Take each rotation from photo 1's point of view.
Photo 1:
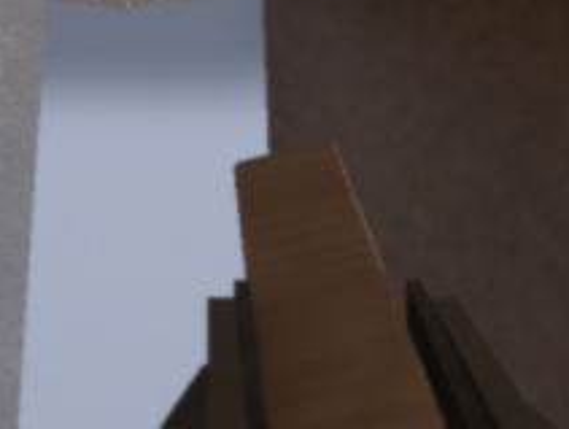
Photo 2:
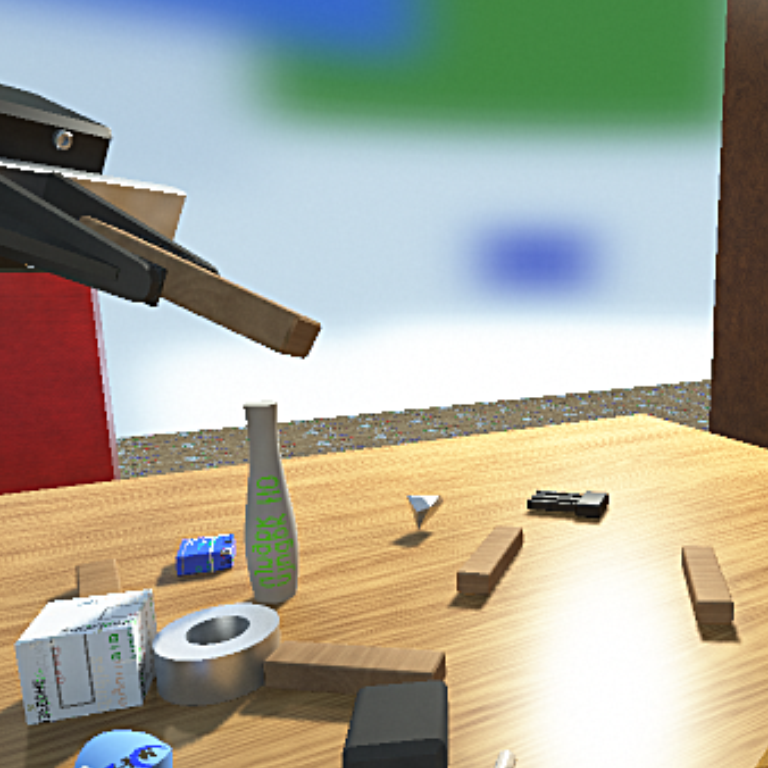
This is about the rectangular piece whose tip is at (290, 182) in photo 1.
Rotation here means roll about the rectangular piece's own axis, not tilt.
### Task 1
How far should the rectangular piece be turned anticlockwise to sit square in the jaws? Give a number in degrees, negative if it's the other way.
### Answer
-14
